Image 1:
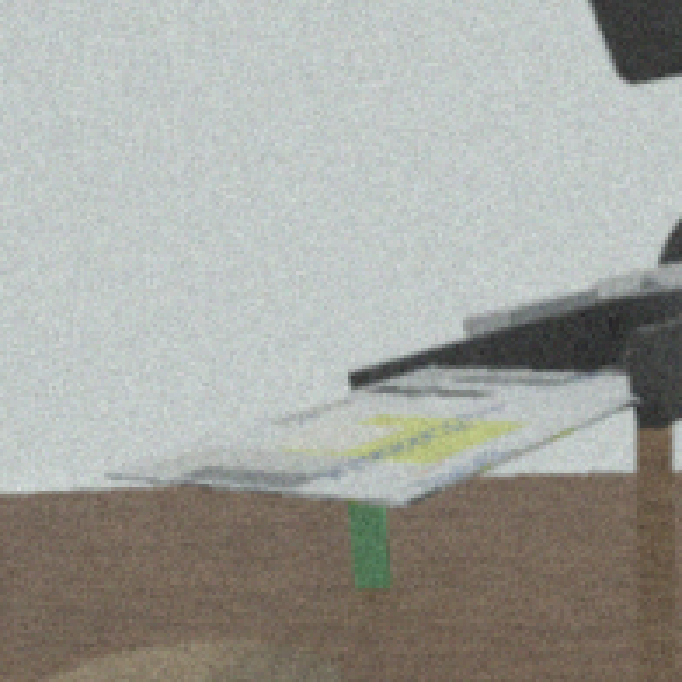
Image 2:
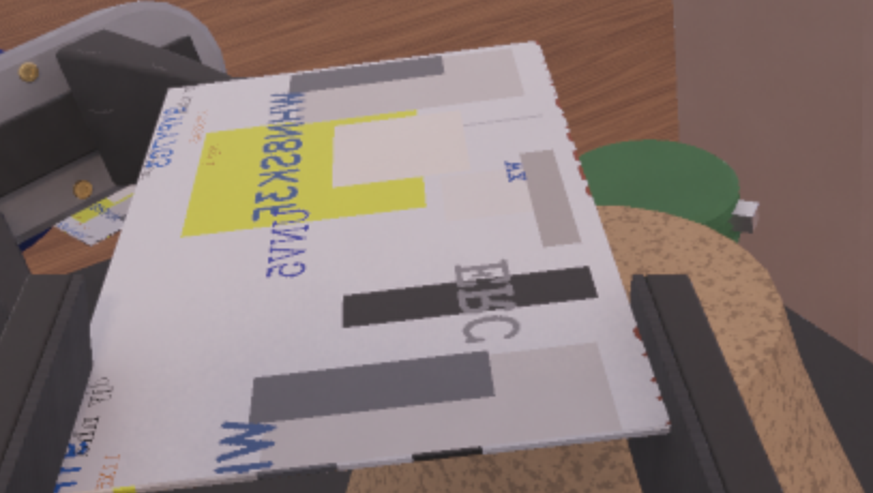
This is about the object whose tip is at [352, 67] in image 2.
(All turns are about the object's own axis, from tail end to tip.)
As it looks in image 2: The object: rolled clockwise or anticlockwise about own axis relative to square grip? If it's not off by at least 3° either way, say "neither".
Anticlockwise

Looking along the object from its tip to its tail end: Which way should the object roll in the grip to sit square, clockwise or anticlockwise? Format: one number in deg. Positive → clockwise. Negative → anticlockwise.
-8.0

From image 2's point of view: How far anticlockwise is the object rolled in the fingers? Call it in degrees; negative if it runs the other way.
8.0

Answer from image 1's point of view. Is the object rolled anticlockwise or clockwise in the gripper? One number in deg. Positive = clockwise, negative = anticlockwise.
8.0
